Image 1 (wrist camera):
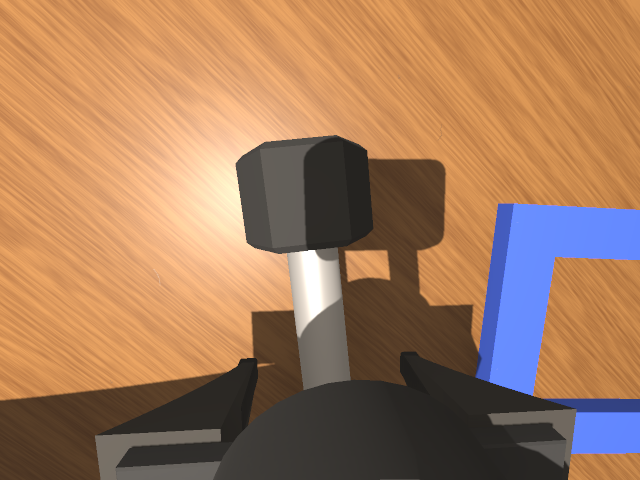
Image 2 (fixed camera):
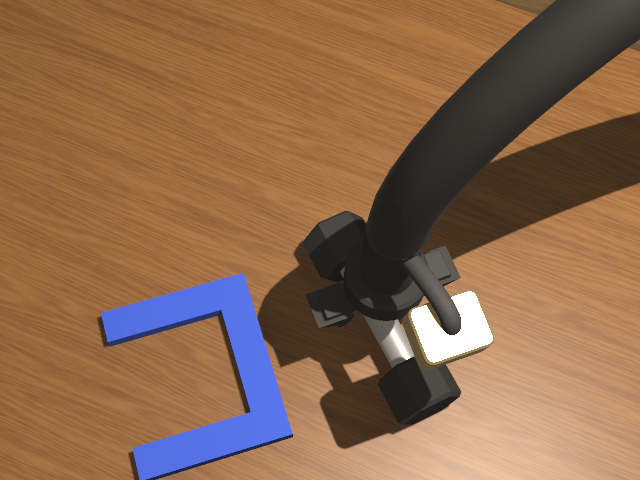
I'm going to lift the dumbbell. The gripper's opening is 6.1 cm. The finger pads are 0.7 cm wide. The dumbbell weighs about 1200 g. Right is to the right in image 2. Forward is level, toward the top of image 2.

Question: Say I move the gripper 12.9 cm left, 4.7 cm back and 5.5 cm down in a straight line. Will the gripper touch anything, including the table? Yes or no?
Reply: Yes
